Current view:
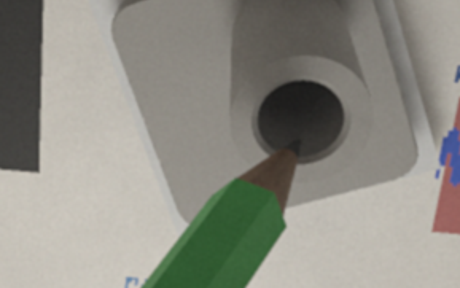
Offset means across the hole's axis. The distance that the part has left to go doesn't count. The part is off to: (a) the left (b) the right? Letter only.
a
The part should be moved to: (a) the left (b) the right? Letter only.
b
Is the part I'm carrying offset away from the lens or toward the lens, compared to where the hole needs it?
It's offset away from the lens.
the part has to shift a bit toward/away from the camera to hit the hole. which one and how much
toward, 3 mm
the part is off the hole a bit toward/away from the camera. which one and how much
away, 3 mm
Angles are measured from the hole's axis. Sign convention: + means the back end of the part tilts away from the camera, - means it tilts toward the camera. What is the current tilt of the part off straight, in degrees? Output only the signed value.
+8
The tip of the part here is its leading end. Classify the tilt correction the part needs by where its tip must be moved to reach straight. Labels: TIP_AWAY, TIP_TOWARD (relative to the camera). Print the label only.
TIP_AWAY
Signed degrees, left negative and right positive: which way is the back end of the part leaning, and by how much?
-25°
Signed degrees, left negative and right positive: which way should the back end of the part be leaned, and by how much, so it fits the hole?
+25°
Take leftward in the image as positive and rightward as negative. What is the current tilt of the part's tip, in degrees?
-25°
